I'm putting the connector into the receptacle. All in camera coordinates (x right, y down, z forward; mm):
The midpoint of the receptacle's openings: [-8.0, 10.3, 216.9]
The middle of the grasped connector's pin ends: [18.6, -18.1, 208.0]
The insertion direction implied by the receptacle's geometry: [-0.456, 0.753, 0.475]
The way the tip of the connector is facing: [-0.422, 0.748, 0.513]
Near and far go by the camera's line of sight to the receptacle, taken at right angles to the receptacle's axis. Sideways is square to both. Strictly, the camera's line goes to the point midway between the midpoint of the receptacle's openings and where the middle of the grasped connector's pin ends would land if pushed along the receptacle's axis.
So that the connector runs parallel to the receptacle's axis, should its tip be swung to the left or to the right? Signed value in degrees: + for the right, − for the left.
-1

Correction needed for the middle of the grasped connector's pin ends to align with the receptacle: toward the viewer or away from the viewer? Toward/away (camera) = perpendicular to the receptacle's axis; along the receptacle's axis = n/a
Toward

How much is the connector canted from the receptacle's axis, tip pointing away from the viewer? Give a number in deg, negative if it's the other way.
3

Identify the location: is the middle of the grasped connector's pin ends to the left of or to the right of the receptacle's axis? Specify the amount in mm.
8 mm right
